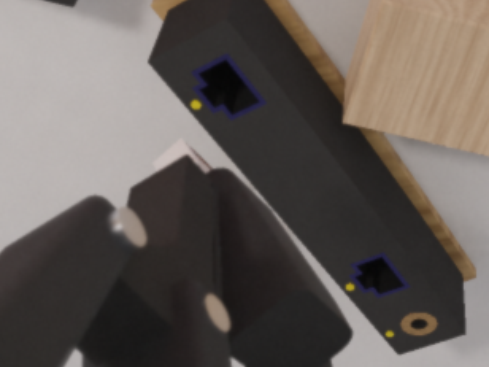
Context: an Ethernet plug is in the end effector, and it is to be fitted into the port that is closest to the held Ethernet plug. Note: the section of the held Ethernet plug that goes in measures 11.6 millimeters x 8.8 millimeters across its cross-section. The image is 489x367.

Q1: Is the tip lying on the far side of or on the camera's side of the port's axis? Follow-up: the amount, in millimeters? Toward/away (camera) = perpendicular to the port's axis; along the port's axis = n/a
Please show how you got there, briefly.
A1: Tip at [186, 168], port at [229, 87]
Gap along the axis ≈ 29.5 mm
Pushed straight in, it lands at [213, 71]
Its miss has a component of 11.7 px towards the camera
Scale that way ≈ 3.97 px/mm
Offset = 11.7 / 3.97 = 2.9 mm
Final answer: 2.9 mm to the camera's side
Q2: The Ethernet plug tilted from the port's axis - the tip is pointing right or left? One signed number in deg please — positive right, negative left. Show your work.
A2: Tip at [186, 168]
30 mm back along its center line: [252, 276]
If it were straight, that would be at [148, 301]
The difference has a component of 93.6 px right
At about 6.81 px/mm, that's 93.6 / 6.81 = 13.7 mm
Its back end leans asin(13.7 / 30) = 27° that way, so its tip points left
Final answer: -27
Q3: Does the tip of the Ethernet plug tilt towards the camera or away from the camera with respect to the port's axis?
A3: away
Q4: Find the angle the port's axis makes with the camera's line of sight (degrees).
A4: 37
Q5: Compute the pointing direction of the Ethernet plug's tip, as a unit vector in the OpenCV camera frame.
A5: [-0.33, -0.46, 0.82]
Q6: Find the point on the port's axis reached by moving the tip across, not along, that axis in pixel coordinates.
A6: [204, 185]
